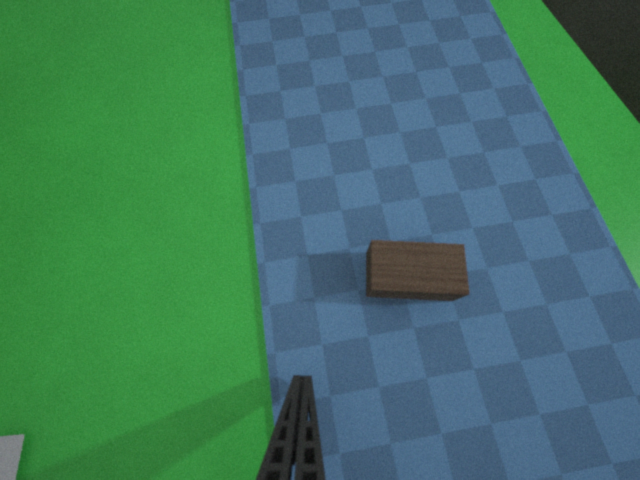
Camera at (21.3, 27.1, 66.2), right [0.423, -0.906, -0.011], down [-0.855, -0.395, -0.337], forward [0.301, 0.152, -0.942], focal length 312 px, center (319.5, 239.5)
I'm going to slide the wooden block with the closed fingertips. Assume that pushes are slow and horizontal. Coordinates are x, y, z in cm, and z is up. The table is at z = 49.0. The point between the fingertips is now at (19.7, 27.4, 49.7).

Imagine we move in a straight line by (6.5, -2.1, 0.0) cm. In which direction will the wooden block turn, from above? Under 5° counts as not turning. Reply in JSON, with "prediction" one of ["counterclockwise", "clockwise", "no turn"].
{"prediction": "clockwise"}
